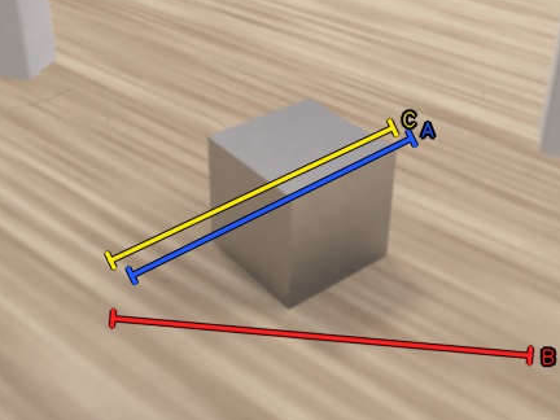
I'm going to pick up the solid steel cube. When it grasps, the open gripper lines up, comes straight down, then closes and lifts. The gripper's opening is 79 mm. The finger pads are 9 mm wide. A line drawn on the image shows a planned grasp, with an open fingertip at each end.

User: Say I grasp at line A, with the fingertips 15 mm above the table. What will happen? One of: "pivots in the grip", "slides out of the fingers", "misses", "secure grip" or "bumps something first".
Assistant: secure grip
